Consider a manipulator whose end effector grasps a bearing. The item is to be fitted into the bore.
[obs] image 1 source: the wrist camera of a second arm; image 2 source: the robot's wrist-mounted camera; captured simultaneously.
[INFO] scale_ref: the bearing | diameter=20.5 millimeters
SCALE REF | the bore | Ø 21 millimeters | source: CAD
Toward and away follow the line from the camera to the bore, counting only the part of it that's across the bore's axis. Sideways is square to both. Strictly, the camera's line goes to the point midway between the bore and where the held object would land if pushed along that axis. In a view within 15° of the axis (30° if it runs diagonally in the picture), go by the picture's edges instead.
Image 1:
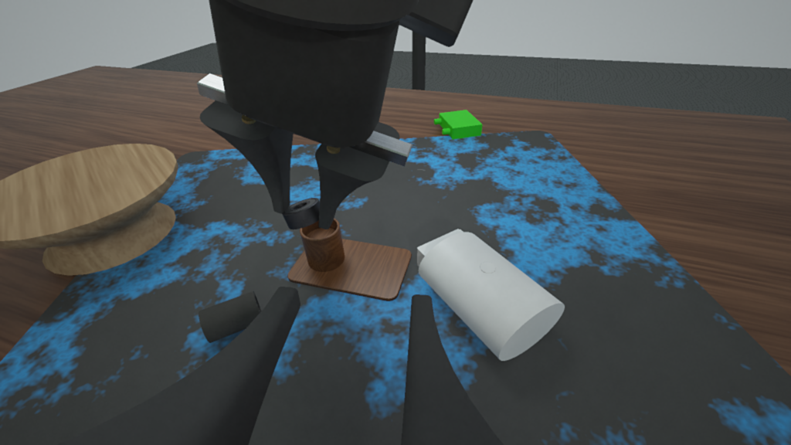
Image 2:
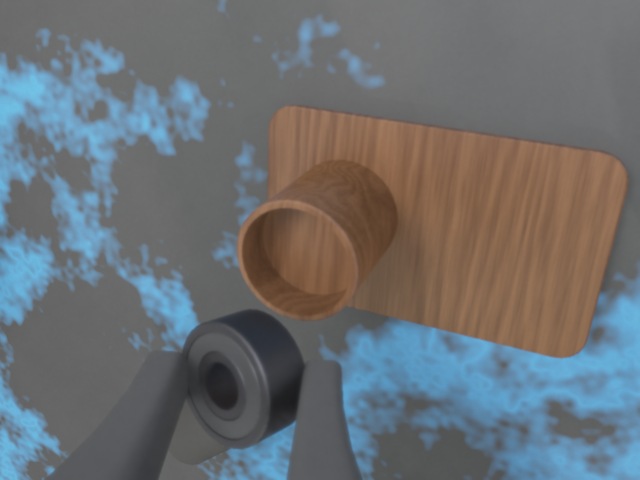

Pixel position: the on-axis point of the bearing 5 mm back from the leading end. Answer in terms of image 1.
x=303, y=212

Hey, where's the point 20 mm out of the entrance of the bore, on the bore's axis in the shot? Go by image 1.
x=313, y=199

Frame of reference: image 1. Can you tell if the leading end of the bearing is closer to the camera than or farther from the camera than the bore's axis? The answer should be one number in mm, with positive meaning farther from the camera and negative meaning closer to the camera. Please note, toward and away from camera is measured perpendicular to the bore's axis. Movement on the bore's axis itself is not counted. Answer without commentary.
-11.2

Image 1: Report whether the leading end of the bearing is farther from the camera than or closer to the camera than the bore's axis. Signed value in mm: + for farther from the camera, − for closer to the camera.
-11.2

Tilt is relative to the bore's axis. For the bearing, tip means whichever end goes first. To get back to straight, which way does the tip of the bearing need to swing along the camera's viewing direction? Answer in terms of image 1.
Away from the camera

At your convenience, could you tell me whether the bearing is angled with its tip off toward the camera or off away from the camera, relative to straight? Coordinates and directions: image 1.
Toward

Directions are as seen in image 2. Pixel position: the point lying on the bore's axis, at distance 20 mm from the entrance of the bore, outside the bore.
x=241, y=317

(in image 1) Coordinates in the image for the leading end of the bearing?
x=306, y=220

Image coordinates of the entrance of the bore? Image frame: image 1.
x=319, y=227

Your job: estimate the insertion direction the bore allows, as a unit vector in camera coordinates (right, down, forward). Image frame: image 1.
[0.04, 0.78, 0.62]

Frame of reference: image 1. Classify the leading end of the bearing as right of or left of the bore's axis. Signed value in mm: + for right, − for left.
-6.1

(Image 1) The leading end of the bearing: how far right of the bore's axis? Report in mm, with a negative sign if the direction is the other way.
-6.1

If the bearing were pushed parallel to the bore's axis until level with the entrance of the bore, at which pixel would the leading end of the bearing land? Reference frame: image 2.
x=296, y=325

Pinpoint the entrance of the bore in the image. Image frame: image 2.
x=294, y=263

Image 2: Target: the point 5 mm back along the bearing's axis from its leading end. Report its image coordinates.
x=238, y=378

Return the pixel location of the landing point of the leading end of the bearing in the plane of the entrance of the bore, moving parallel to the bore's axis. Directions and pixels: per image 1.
x=311, y=241

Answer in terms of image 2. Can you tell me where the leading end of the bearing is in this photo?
x=260, y=369

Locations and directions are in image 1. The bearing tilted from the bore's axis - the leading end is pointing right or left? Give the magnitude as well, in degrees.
right, 11°

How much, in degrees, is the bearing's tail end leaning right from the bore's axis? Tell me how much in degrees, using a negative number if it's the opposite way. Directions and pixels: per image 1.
-11

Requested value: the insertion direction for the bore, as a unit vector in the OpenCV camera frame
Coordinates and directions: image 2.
[0.37, -0.37, 0.85]

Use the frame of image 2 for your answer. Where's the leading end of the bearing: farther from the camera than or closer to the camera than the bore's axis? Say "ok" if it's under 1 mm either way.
farther
